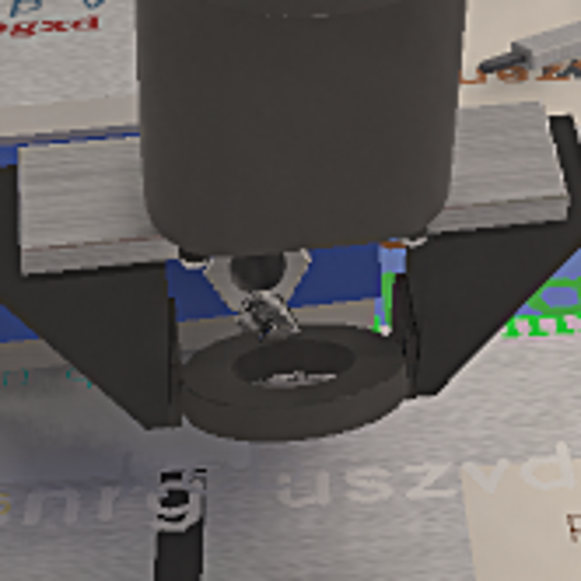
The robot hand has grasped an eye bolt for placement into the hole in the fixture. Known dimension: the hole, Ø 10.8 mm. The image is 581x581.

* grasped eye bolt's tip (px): [262, 315]
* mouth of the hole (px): [257, 267]
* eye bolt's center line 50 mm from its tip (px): [312, 415]
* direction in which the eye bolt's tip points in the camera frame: [-0.30, -0.12, 0.95]
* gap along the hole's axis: 10.3 mm
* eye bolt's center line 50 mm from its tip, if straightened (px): [299, 469]
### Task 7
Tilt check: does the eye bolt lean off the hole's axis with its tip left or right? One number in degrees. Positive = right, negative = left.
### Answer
-5
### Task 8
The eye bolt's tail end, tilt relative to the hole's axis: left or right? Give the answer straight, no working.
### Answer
right
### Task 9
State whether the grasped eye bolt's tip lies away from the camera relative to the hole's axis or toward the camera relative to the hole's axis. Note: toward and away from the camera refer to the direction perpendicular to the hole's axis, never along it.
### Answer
away
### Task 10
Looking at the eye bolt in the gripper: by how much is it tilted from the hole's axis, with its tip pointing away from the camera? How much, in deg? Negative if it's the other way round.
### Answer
10
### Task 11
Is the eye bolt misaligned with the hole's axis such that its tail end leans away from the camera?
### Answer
no
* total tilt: 11°
